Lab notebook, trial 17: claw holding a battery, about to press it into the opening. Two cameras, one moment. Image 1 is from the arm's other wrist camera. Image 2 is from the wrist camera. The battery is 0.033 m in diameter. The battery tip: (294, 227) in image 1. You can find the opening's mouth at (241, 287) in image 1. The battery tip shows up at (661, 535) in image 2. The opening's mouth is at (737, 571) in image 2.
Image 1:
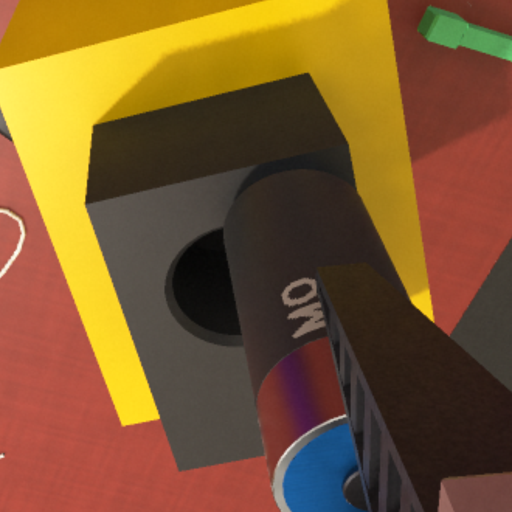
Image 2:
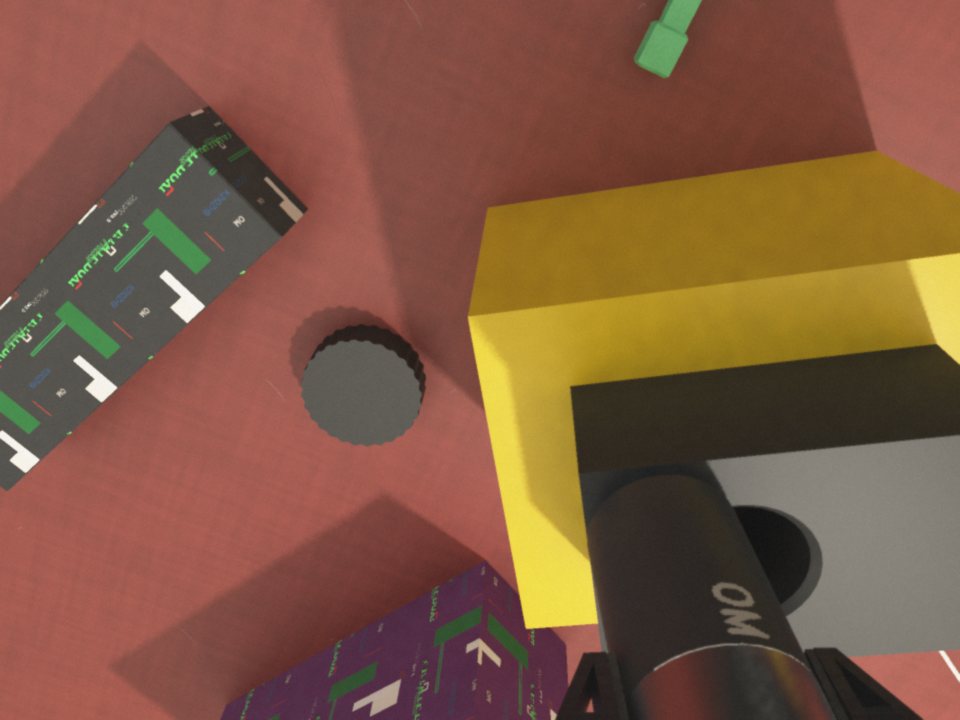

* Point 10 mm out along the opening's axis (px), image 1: (247, 316)
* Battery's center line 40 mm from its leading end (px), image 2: (711, 685)

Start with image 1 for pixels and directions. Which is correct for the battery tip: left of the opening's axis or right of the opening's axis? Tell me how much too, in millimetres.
Right, 16 mm

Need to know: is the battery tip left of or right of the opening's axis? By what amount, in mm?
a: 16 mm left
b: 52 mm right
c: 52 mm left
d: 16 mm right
d

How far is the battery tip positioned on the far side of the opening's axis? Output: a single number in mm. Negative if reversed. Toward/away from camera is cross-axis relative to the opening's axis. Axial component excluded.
-17

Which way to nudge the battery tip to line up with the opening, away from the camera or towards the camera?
Away

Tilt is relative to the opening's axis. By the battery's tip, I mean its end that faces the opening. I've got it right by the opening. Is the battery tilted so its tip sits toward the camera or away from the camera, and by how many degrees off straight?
Tip toward the camera, 4°

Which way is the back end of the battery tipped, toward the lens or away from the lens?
Away from the lens
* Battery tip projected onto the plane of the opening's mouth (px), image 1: (291, 218)
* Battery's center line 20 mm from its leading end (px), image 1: (315, 290)
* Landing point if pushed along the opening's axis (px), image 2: (658, 524)

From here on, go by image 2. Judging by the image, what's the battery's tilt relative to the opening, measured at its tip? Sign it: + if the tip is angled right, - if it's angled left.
-4°
